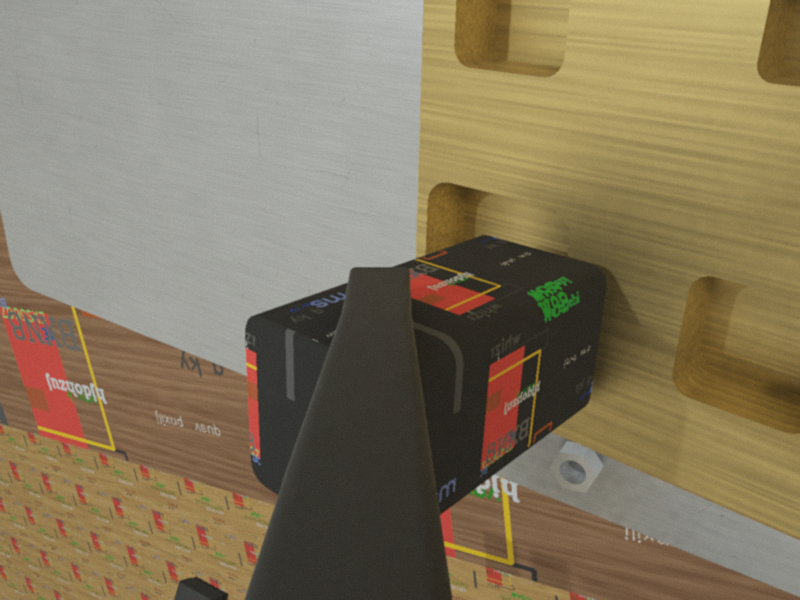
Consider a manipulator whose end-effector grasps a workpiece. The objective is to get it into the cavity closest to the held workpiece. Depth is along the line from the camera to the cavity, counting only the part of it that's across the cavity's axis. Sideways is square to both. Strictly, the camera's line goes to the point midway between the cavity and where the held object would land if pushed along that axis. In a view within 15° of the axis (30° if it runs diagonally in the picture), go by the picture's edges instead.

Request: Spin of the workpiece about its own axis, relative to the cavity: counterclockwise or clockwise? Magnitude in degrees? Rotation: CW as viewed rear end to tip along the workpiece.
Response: counterclockwise, 1°
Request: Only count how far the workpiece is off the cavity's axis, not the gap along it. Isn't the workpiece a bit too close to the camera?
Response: Yes
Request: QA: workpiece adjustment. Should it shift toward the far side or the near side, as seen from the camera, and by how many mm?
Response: Far side, 6.8 mm
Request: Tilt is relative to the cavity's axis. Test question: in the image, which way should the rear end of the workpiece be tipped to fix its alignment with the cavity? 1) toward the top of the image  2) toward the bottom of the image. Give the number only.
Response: 2
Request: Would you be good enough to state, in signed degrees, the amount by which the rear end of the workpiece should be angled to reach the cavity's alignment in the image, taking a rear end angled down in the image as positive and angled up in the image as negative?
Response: +3°
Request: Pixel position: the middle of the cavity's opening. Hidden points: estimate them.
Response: [490, 272]
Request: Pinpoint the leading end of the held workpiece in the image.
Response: [530, 320]
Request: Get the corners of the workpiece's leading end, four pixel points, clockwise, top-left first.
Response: [475, 233], [608, 269], [587, 411], [466, 362]
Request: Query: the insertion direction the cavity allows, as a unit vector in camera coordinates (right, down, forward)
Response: [0.64, -0.31, 0.70]
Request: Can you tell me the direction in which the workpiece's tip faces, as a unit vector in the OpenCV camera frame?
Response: [0.66, -0.26, 0.70]
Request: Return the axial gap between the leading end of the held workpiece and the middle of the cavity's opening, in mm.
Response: 3.7 mm
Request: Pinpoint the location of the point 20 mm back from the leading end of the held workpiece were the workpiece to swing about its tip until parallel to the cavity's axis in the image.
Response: [490, 345]
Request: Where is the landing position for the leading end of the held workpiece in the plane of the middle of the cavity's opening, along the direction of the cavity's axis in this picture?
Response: [537, 316]
